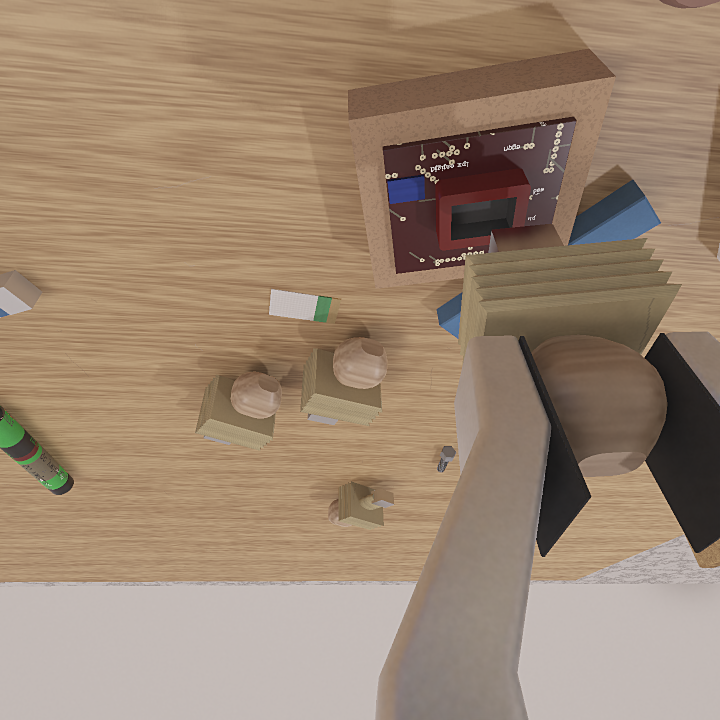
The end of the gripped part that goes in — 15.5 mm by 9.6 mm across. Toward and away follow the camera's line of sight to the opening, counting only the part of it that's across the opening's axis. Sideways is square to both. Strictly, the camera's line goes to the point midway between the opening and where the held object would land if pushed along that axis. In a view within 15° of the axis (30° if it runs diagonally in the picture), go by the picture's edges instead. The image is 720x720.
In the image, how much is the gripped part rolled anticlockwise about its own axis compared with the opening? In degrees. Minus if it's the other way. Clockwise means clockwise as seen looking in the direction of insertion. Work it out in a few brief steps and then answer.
Across its leading end, its midline runs from (490, 244) to (546, 238)
Matched to the opening, that would run from (490, 245) to (546, 237)
So it's rolled about 2° clockwise
So: -2
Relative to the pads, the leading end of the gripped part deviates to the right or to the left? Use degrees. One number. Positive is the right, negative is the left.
1
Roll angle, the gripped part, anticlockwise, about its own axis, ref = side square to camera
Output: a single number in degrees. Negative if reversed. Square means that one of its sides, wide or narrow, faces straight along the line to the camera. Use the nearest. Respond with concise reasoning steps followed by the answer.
Across its leading end, its midline runs from (490, 244) to (546, 238)
Square to the camera, that would run from (491, 253) to (546, 228)
So it's rolled about 26° clockwise
So: -26
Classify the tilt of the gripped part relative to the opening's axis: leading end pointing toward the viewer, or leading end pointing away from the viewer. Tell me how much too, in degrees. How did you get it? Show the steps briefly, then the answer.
Leading end at (518, 241)
50 mm back along its center line: (581, 395)
If it were straight, that would be at (580, 401)
The difference has a component of 5.7 px toward the viewer
At about 2.47 px/mm, that's 5.7 / 2.47 = 2.3 mm
Its back end leans asin(2.3 / 50) = 3° that way, so its leading end points away from the viewer
So: Away, 3°
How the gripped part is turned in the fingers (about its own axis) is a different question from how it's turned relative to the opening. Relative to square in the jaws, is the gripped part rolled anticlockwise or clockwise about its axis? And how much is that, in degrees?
Anticlockwise, 6°
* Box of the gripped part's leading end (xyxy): [488, 223, 550, 258]
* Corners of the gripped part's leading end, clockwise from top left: (492, 229), (550, 223), (543, 252), (488, 258)
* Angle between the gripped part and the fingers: 4°
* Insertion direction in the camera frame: [-0.02, -0.79, 0.61]
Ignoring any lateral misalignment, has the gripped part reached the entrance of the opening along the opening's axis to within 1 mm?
No
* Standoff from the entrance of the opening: 11.6 mm
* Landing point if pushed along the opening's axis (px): (508, 215)
